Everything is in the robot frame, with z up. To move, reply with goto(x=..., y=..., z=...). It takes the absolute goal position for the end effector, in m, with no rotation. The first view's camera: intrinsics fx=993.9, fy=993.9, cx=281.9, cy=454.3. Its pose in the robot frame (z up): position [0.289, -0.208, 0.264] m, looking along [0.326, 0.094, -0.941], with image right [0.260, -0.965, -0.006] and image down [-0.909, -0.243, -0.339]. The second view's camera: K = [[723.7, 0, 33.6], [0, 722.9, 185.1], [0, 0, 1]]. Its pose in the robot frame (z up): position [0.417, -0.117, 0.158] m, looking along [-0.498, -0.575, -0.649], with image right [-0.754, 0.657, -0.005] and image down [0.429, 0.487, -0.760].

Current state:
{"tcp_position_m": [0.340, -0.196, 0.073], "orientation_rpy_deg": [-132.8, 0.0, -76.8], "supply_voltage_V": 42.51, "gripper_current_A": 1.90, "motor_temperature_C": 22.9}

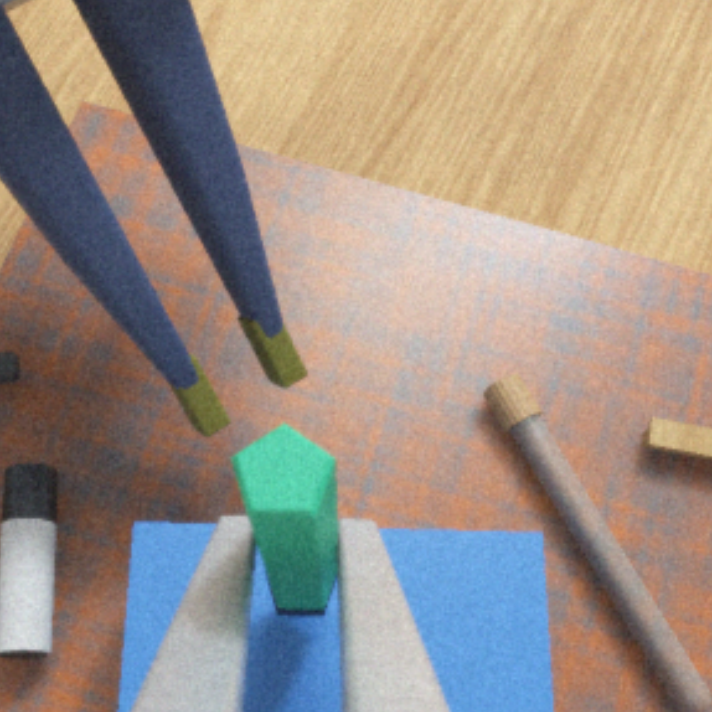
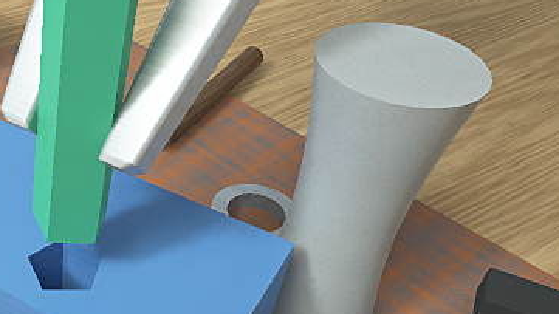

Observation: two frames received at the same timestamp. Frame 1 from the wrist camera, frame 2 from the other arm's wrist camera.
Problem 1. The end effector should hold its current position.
goto(x=0.340, y=-0.196, z=0.073)

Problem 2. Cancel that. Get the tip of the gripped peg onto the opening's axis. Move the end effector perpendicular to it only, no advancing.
goto(x=0.341, y=-0.196, z=0.073)

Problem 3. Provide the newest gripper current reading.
1.90 A
